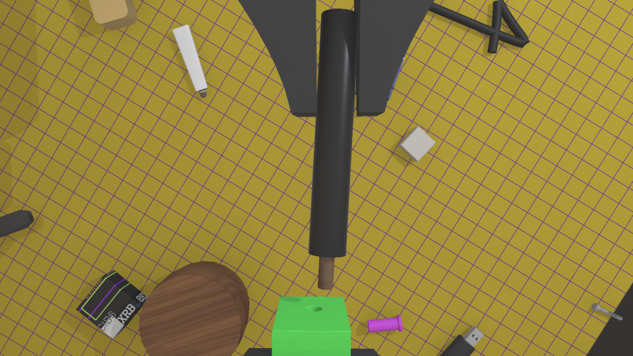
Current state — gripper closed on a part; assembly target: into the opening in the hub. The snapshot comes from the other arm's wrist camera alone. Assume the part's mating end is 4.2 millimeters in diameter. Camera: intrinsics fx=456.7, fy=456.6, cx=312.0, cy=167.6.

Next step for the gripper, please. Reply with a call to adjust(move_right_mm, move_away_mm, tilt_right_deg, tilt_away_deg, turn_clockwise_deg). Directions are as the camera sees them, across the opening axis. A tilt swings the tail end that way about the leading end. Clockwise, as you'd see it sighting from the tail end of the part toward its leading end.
adjust(-3.1, -1.2, -3, -1, 0)
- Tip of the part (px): (325, 287)
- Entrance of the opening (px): (313, 308)
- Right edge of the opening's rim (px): (321, 308)
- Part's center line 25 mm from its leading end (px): (330, 196)
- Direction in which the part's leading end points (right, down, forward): [-0.05, 1.00, 0.00]
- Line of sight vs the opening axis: 71°
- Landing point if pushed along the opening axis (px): (325, 307)
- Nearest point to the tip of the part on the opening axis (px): (313, 288)
